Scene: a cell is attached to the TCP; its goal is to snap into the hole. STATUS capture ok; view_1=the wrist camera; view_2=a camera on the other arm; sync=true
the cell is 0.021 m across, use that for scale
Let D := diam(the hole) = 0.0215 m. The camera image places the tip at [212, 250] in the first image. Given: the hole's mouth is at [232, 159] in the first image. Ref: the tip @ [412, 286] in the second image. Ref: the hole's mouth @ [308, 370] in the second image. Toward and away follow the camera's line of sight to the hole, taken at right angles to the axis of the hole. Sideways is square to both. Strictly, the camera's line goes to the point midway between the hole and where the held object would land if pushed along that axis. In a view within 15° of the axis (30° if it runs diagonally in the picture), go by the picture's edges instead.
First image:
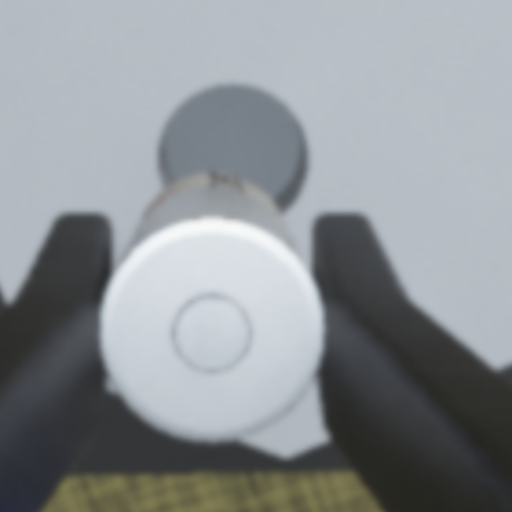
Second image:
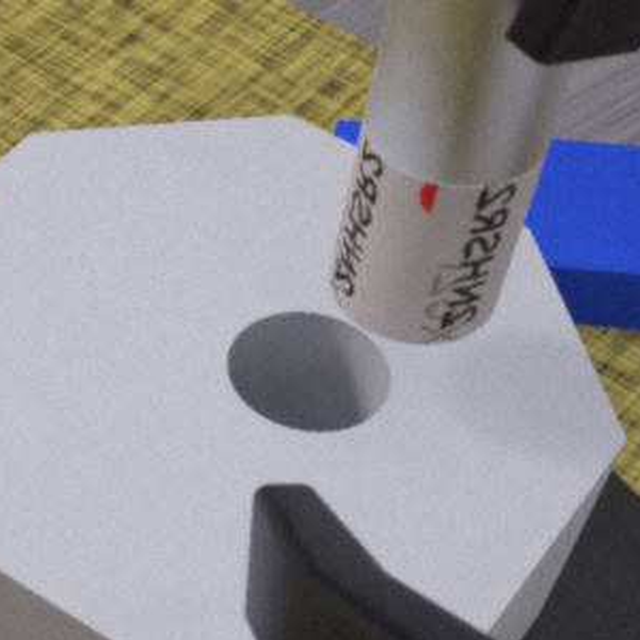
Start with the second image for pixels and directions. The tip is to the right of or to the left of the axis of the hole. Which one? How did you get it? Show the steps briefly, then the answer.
Tip at [412, 286], hole at [308, 370]
Gap along the axis ≈ 12.7 mm
Pushed straight in, it lands at [390, 355]
Its miss has a component of 74.0 px to the right
Scale that way ≈ 7.74 px/mm
Offset = 74.0 / 7.74 = 9.6 mm
So: right
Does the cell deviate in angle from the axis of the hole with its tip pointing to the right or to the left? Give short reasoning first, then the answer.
Tip at [412, 286]
30 mm back along its center line: [464, 97]
If it were straight, that would be at [473, 96]
The difference has a component of 8.4 px to the left
At about 9.08 px/mm, that's 8.4 / 9.08 = 0.9 mm
Its tail end leans asin(0.9 / 30) = 2° that way, so its tip points to the right
So: right
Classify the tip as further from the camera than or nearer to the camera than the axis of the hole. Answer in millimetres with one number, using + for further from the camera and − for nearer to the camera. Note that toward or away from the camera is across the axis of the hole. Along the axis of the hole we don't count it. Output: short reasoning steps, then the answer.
Tip at [412, 286], hole at [308, 370]
Gap along the axis ≈ 12.7 mm
Pushed straight in, it lands at [390, 355]
Its miss has a component of 35.3 px further from the camera
Scale that way ≈ 5.46 px/mm
Offset = 35.3 / 5.46 = 6.5 mm
So: 6.5
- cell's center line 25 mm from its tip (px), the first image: [212, 273]
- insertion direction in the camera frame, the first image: [0.01, -0.15, 0.99]
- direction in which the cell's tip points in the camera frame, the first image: [0.00, -0.12, 0.99]
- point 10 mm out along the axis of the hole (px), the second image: [323, 317]
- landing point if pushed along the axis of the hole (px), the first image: [213, 238]
